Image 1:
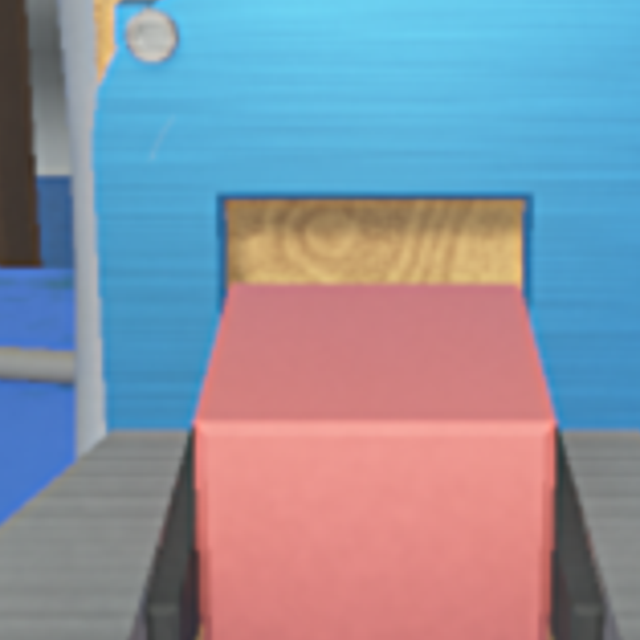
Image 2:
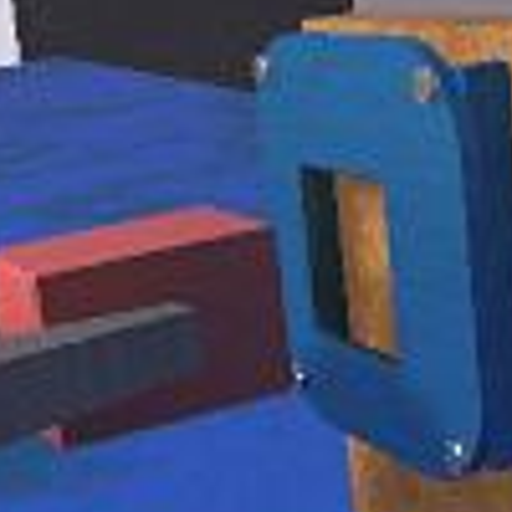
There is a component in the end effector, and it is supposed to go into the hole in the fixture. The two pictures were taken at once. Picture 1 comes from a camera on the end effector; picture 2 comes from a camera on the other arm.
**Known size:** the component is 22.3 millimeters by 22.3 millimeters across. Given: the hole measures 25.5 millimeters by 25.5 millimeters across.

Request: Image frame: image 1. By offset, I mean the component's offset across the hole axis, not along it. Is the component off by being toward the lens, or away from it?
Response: Away from the lens, 1.4 mm.

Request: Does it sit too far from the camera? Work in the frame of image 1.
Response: Yes.
